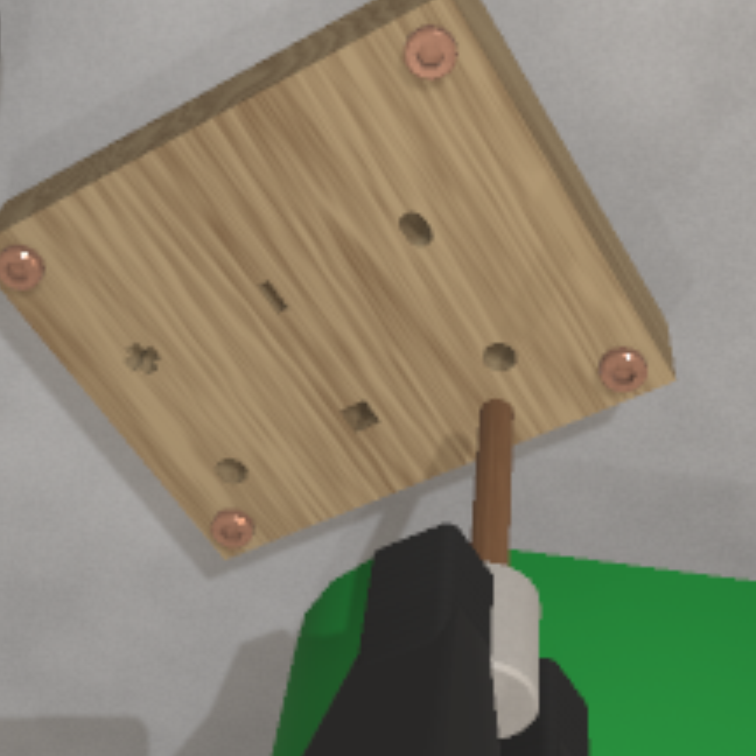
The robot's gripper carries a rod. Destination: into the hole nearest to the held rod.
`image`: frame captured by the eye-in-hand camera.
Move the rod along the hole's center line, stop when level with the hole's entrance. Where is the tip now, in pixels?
(499, 362)

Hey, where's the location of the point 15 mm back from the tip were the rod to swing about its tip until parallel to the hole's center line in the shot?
(492, 488)

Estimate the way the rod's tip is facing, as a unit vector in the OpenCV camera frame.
[0.10, -0.48, 0.87]

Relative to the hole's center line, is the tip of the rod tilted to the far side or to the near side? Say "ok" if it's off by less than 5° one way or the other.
ok

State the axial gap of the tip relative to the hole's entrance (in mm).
11.6

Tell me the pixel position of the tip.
(496, 412)

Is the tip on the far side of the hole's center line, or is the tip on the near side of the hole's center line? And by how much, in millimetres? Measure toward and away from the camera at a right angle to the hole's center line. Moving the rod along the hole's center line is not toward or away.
0.8 mm to the far side

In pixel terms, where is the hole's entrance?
(499, 357)
